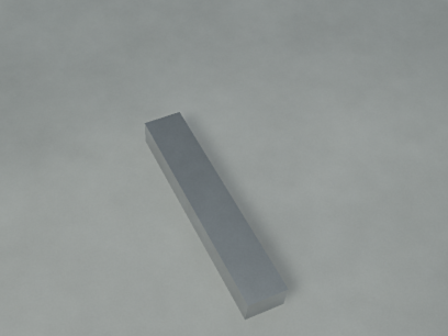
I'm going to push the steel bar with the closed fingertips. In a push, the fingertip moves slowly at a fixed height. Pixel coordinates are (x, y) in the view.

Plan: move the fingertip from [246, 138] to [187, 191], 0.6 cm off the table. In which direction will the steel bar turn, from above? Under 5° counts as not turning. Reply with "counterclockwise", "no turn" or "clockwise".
counterclockwise
